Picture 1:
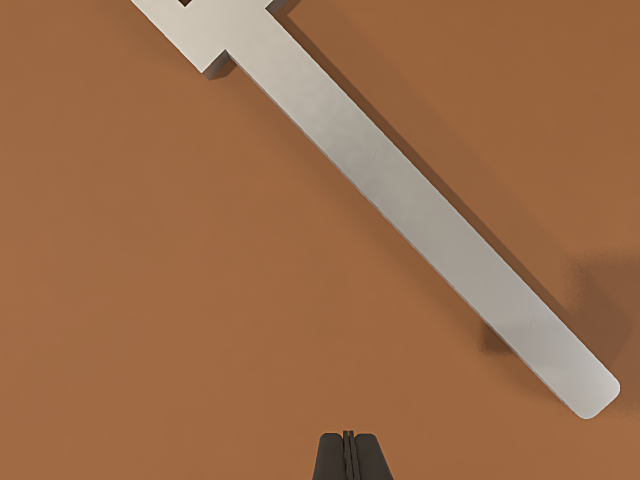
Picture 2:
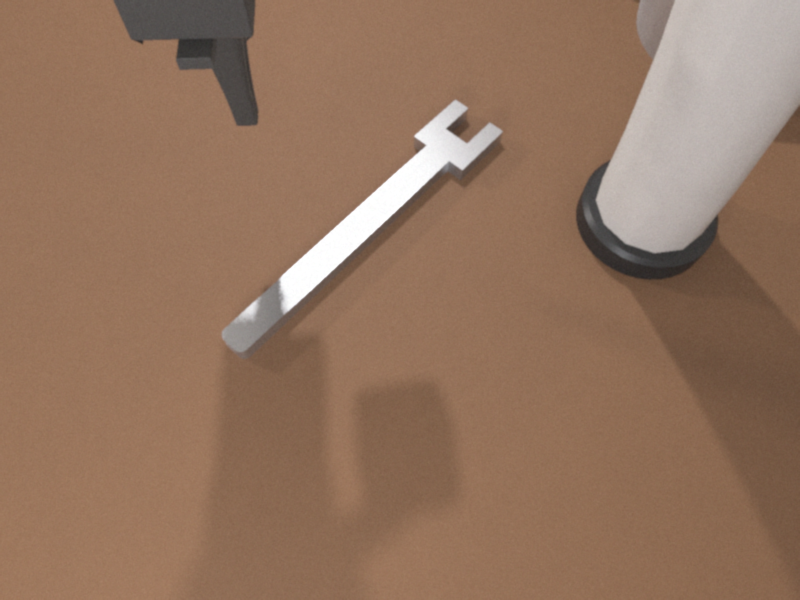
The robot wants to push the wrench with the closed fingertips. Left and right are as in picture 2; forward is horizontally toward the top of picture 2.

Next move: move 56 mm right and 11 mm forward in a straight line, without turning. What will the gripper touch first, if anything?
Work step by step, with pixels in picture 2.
Path of the gripper's tip: (247, 118) to (349, 105)
Height above the table: 91 mm to 91 mm
Nothing is in the way.
Answer: Nothing
